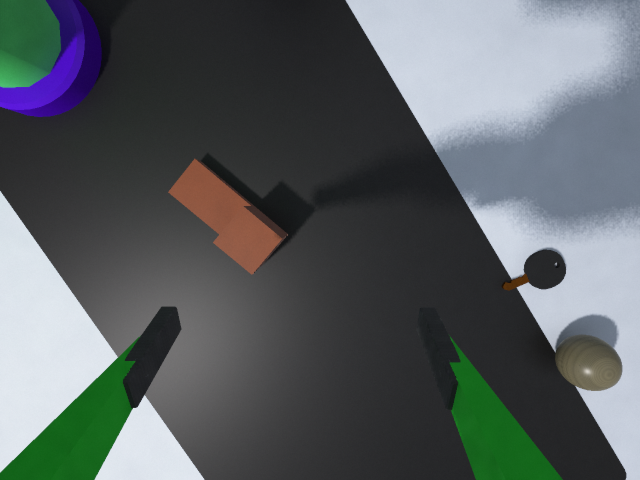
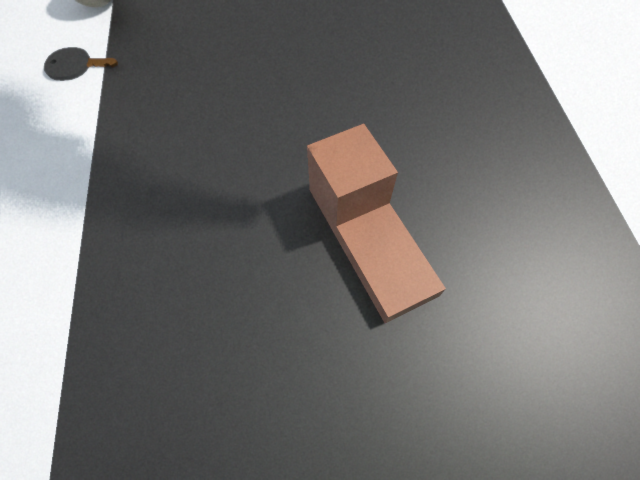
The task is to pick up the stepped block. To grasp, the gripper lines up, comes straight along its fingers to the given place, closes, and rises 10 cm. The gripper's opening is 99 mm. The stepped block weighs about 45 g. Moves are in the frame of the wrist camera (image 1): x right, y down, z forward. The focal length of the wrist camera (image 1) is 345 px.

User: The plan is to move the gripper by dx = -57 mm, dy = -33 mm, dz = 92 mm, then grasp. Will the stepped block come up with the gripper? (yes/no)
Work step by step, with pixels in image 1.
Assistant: Open fingertips: (151, 238) and (296, 239)
Their height above the table: 14 mm
Way in: clear.
The fingers overlap it by 26 mm from their tips.
Width at the pads: 42 mm
Once gripped, the pads press on it head-on.
Weight: about 45 g
Center of mass: (239, 225)
The pads can hold that.
Answer: yes

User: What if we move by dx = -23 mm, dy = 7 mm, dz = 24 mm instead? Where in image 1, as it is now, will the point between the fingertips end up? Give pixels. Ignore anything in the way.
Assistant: (254, 320)

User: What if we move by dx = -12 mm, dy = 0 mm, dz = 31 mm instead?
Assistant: (277, 304)
